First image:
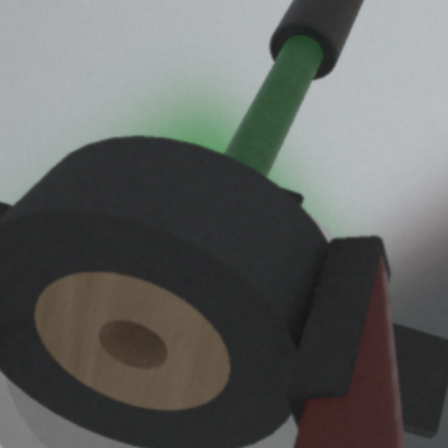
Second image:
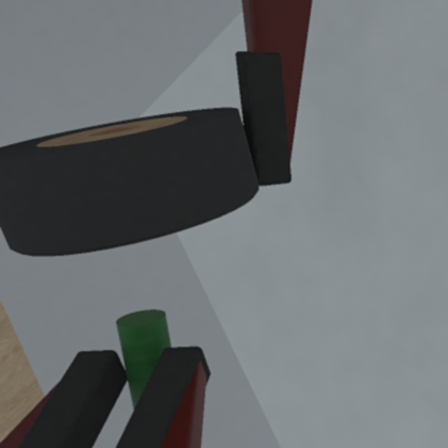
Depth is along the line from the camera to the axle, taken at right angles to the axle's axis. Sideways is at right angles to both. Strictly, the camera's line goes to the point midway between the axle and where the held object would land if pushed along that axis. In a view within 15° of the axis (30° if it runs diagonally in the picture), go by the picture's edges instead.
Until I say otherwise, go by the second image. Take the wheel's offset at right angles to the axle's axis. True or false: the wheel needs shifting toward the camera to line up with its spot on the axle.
True

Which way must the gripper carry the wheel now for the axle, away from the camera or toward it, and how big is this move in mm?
Toward the camera, 6.8 mm.

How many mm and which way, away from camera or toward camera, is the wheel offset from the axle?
6.8 mm away from the camera.

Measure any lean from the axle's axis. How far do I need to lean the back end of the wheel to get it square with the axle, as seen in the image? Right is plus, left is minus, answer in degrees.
8°

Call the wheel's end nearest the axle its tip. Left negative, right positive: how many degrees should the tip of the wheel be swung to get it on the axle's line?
-8°

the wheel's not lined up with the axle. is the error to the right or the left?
to the right

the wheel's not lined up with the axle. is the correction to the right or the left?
to the left
